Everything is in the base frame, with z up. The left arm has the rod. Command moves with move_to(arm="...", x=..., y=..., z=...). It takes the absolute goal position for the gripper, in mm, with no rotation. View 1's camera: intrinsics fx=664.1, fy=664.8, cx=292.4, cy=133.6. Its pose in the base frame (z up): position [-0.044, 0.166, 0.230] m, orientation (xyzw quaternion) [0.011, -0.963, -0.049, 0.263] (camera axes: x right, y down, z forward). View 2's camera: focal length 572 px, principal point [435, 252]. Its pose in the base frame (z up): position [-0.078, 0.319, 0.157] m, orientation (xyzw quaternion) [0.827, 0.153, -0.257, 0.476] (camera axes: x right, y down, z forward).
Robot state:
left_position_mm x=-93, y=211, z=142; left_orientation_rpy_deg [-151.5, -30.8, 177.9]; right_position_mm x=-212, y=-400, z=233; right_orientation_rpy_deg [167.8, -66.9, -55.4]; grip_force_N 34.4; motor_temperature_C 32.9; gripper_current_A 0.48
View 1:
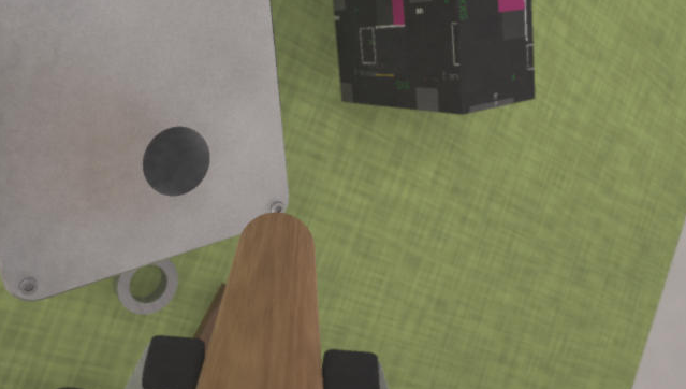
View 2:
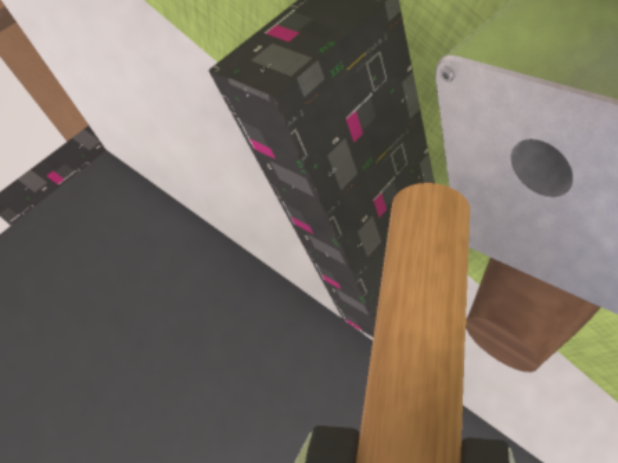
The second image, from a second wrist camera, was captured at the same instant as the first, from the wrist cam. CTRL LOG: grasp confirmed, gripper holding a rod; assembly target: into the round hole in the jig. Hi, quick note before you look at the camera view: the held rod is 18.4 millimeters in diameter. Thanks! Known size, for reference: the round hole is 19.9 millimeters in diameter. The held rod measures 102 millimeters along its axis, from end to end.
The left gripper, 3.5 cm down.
move_to(arm="left", x=-93, y=211, z=107)
